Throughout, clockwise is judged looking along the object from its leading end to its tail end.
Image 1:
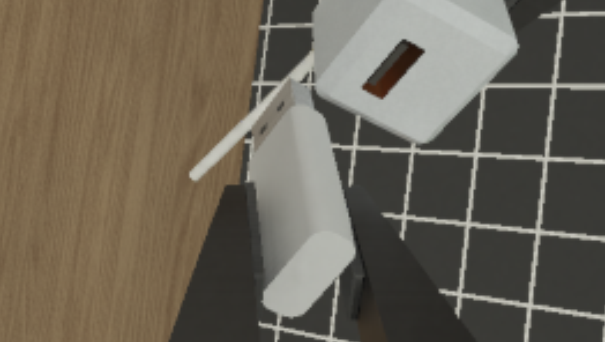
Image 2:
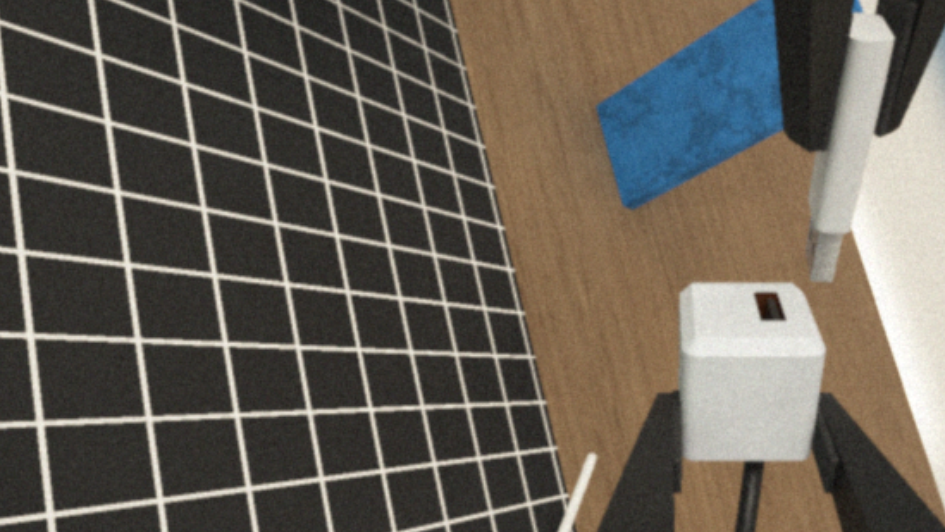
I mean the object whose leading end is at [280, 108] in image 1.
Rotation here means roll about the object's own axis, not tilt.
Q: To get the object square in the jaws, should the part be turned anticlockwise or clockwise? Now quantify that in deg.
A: clockwise, 31 deg
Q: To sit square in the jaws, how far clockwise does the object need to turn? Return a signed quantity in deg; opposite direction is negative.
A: 31
